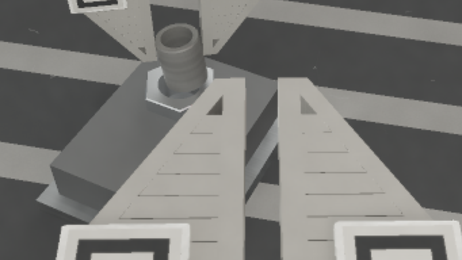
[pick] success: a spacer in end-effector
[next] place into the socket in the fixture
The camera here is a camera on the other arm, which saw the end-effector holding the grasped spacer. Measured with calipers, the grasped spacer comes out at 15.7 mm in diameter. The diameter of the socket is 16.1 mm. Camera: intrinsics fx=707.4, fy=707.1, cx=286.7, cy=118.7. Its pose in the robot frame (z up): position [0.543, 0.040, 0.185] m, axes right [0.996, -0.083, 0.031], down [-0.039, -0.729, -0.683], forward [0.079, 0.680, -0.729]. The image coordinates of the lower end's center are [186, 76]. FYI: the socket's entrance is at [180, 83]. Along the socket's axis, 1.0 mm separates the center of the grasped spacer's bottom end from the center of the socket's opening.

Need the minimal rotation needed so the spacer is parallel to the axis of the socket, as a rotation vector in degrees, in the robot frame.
[0, 6, 0]
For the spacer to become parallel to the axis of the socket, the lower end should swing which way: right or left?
Left
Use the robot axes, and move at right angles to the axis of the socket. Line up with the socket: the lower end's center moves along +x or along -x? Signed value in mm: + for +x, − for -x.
-2.4
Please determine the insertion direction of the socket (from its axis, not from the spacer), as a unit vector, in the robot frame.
[0.00, 0.00, -1.00]
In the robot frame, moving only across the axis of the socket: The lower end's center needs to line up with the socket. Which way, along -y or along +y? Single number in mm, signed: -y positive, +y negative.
2.1
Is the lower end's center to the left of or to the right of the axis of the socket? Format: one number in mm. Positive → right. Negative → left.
2.6
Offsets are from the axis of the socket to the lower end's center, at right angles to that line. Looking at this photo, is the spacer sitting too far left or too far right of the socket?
It's sitting too far right.
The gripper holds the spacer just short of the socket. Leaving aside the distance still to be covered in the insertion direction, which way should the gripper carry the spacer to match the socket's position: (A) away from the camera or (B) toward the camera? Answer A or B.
B
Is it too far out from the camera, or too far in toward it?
Too far out from the camera, 1.9 mm.
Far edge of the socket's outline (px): [178, 68]
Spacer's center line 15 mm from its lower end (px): [178, 45]
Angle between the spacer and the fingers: 8°
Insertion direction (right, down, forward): [-0.03, 0.68, 0.73]
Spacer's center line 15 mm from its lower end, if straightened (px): [183, 45]
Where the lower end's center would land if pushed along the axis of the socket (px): [186, 78]
